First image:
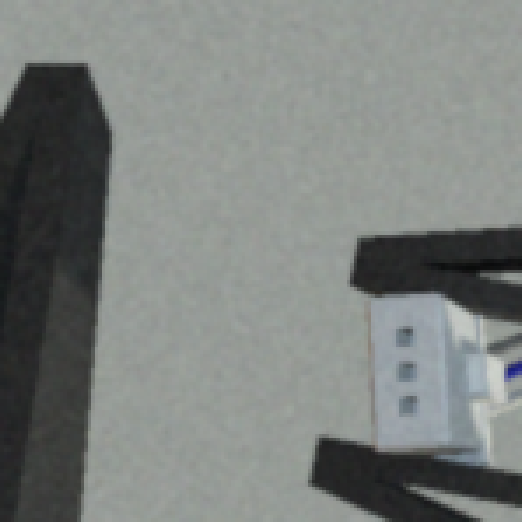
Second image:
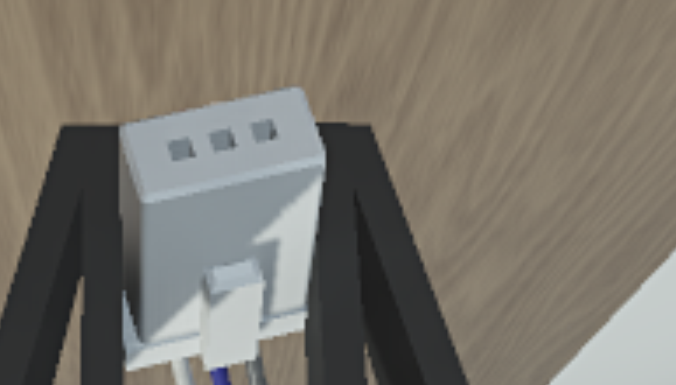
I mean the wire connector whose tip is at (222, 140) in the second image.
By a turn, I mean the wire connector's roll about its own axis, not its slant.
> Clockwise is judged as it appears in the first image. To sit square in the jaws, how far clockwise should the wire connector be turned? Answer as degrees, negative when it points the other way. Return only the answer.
14
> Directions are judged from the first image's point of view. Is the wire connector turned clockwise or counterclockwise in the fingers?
counterclockwise
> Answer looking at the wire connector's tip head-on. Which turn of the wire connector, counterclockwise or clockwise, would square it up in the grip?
clockwise
